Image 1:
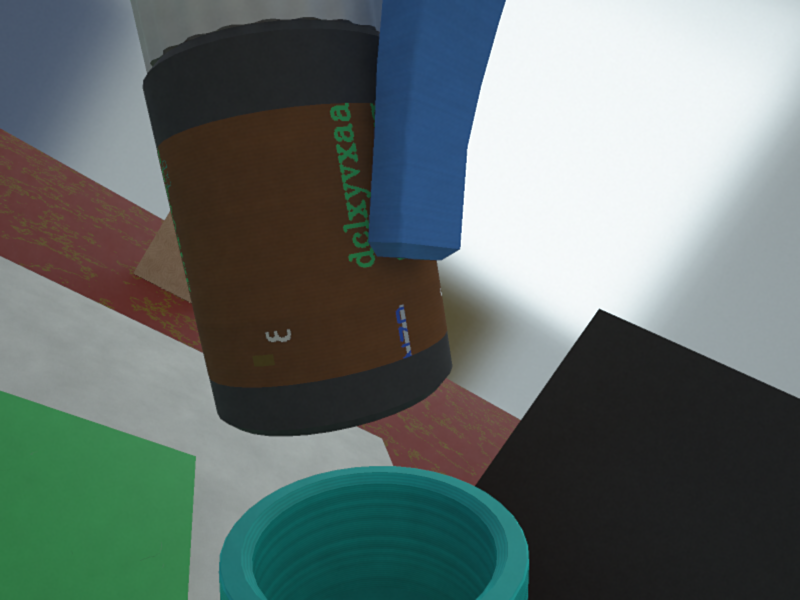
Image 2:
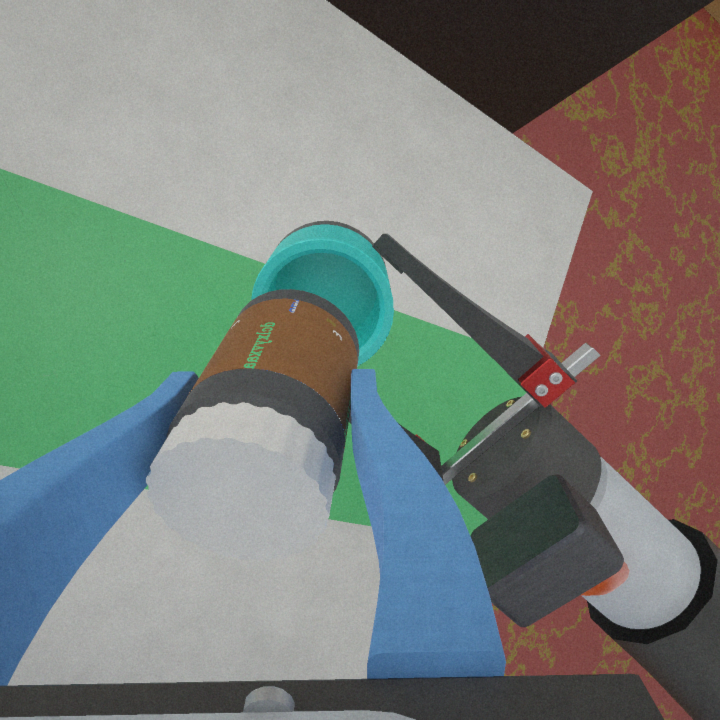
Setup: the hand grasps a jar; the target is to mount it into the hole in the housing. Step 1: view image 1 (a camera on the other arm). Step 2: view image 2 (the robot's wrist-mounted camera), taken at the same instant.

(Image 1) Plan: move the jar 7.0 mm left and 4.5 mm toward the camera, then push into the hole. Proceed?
Not yet. That move goes the wrong way. Tilt the jar's tail end 9 deg right, pivoting on its leading end. Move the jar 7.0 mm right and 4.5 mm toward the camera. Then slide it straight in.
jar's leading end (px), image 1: (339, 389)
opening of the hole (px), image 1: (375, 532)
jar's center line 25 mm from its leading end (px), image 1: (315, 266)
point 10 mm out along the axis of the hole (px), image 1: (375, 485)
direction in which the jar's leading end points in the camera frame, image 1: [0.16, 0.97, 0.15]
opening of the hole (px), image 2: (322, 311)
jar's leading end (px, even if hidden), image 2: (296, 344)
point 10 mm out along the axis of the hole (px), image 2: (321, 319)
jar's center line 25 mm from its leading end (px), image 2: (281, 385)
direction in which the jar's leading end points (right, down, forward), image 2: [0.08, -0.56, 0.82]
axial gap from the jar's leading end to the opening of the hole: 28.4 mm
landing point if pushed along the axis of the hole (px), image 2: (304, 317)
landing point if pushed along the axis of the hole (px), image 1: (341, 521)
